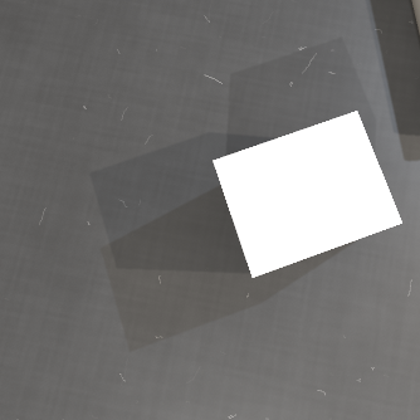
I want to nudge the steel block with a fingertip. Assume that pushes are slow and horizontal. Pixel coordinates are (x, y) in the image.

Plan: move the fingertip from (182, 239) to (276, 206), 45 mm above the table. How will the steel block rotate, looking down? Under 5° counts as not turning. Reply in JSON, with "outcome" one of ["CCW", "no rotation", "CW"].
{"outcome": "no rotation"}
